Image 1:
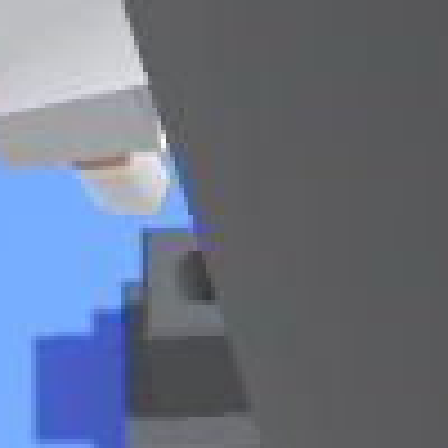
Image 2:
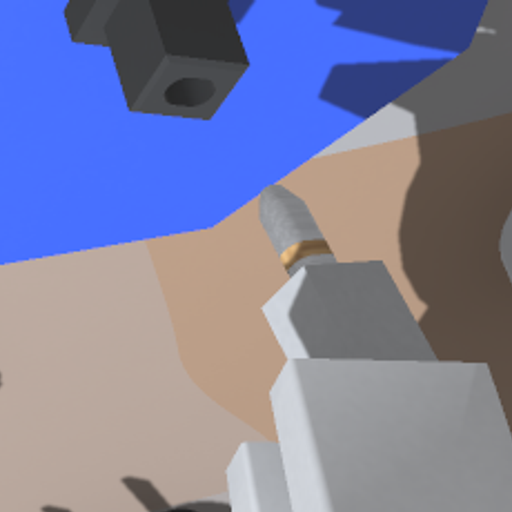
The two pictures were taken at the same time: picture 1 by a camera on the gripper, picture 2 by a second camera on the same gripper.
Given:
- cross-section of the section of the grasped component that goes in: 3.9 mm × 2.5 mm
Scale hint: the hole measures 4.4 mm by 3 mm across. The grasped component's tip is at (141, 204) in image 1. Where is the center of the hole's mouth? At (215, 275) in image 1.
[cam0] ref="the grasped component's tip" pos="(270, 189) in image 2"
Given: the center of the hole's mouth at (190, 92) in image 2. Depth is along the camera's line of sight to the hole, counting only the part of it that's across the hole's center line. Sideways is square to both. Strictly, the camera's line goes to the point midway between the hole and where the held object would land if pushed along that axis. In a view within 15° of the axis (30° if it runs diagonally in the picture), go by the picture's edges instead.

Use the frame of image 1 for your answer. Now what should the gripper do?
Swing the grasped component's tail end 11 degrees to the right and 2 degrees nearer to the camera, pivoting on its leading end. Twist it 3 degrees anticlockwise, as seen from its tail end. Shift the grasped component 3 mm to the right and 2 mm further from the camera. Then push it straight in.
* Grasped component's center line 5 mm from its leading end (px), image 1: (109, 152)
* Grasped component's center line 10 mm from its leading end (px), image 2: (327, 296)
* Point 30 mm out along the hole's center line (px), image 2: (293, 405)
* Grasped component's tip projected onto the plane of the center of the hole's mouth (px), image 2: (231, 77)
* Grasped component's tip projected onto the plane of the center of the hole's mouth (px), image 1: (164, 314)
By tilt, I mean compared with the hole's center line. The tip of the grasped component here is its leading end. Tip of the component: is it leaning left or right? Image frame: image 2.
Left.
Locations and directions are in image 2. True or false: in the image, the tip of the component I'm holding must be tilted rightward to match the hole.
True
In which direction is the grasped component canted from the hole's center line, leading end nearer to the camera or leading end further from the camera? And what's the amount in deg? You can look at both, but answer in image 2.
8 degrees nearer
